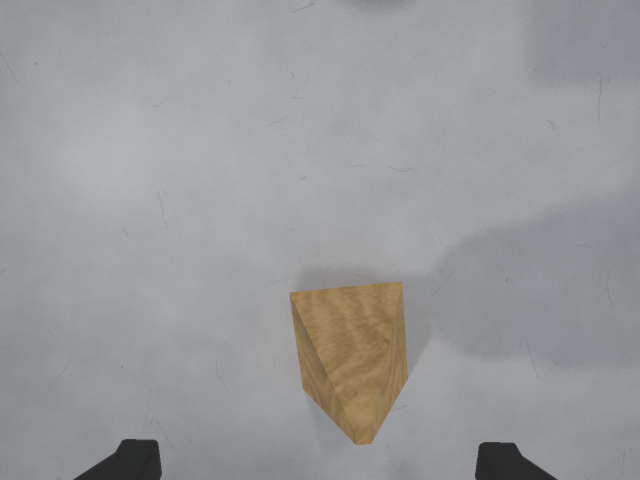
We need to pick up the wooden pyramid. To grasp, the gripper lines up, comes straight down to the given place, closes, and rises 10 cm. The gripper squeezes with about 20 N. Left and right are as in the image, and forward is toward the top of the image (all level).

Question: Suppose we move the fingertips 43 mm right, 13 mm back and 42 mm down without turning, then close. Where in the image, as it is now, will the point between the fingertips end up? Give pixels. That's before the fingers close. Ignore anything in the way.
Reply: [435, 401]

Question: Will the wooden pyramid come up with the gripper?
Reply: Yes
